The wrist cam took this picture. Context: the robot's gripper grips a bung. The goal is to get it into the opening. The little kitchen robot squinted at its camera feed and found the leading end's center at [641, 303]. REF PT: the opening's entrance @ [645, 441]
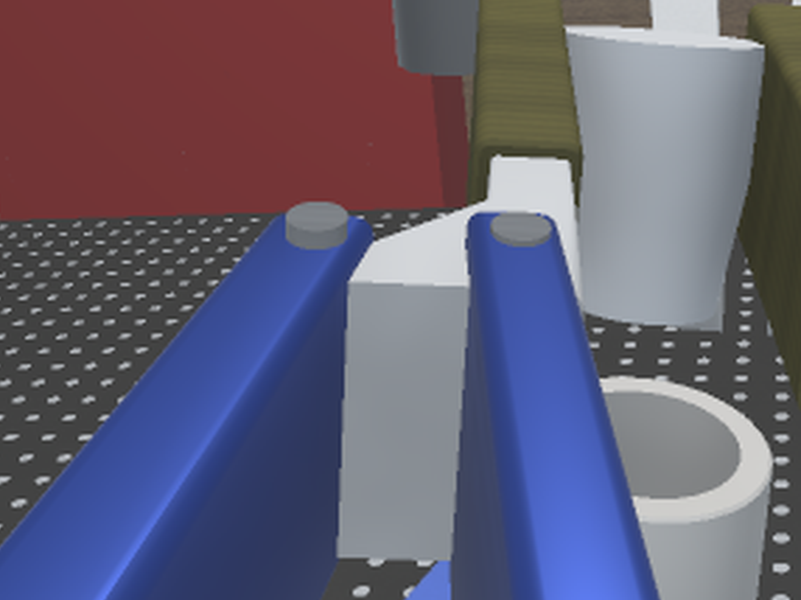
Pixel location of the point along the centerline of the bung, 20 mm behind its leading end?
[655, 128]

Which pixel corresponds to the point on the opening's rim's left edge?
[551, 428]

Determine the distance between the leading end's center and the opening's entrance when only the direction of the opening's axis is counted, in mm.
20.2

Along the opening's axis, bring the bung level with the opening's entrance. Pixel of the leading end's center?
[626, 463]

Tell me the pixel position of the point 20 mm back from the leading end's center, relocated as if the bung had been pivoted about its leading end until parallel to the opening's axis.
[657, 137]

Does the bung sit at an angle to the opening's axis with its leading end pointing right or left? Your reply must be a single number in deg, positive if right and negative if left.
1

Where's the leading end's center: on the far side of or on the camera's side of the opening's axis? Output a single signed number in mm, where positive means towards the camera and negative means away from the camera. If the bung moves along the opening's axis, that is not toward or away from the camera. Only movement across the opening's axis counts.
5.2

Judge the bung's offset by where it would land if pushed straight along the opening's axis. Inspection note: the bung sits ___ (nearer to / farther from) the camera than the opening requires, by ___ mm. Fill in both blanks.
Nearer to, 5.2 mm

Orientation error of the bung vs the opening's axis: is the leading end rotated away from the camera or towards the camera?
Towards

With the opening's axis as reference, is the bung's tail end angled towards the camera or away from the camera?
Away
